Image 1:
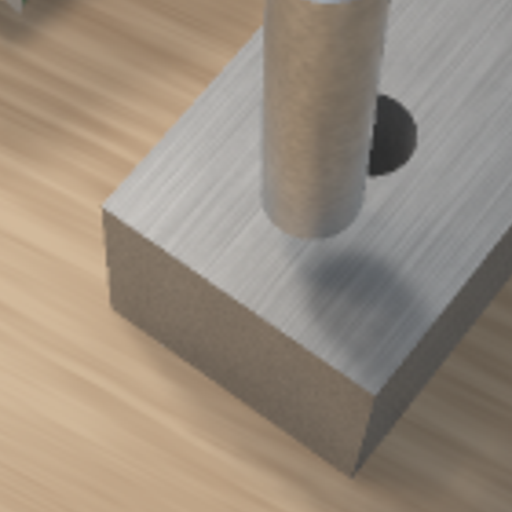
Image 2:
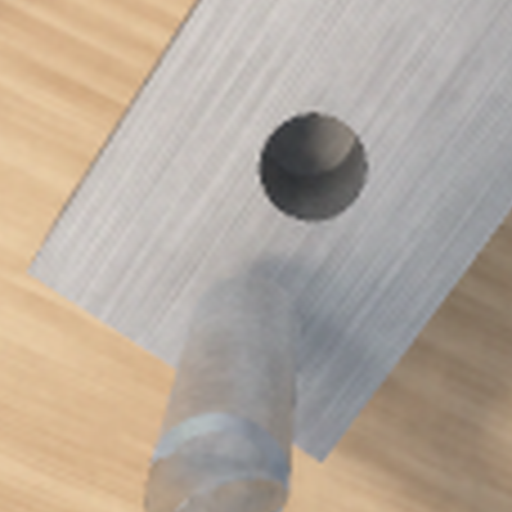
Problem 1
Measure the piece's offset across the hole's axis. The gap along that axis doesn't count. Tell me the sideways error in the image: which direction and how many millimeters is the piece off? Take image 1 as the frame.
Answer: Left, 6 mm
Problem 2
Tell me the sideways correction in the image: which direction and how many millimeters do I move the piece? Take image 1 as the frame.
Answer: Right, 6 mm
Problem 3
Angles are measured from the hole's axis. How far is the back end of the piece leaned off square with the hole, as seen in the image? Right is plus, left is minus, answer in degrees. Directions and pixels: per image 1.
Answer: -2°
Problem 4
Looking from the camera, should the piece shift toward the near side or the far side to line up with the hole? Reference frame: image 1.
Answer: Far side
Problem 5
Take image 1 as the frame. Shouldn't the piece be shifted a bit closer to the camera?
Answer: No
